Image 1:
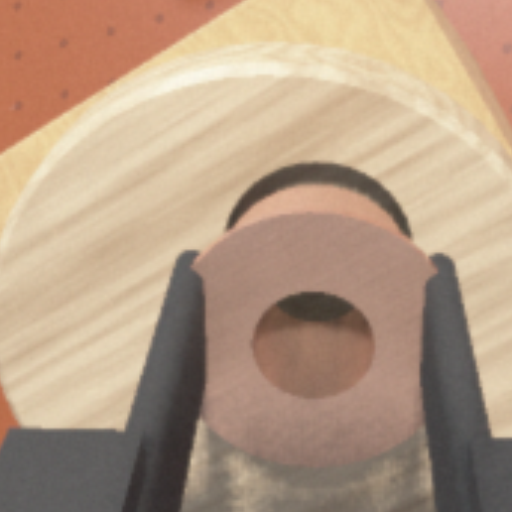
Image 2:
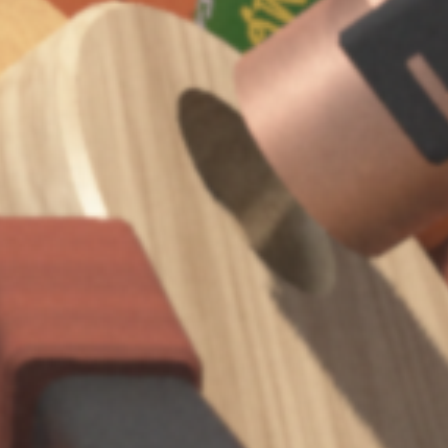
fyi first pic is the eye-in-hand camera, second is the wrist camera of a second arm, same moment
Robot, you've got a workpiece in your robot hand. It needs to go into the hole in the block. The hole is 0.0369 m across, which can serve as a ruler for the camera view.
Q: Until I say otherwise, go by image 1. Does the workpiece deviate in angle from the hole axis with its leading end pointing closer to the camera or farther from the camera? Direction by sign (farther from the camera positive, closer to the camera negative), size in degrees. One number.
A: 0
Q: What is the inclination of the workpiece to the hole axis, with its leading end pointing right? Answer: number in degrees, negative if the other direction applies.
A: 0
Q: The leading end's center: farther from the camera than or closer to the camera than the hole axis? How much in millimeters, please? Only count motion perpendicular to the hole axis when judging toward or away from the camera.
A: farther, 0.3 mm
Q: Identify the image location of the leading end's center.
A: (316, 274)
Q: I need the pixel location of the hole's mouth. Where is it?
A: (317, 251)
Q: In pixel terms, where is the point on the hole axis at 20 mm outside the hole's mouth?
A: (314, 298)
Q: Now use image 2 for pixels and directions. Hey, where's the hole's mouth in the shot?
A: (257, 189)
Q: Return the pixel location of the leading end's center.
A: (310, 156)
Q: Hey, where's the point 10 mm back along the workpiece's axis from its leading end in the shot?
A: (367, 118)
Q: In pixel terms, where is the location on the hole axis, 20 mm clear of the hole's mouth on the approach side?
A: (368, 114)
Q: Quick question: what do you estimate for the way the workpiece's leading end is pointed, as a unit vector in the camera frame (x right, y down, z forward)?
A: [-0.69, 0.53, 0.50]
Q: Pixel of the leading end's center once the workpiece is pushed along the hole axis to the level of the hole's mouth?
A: (258, 191)
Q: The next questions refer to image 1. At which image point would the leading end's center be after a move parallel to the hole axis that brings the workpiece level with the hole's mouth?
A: (317, 252)
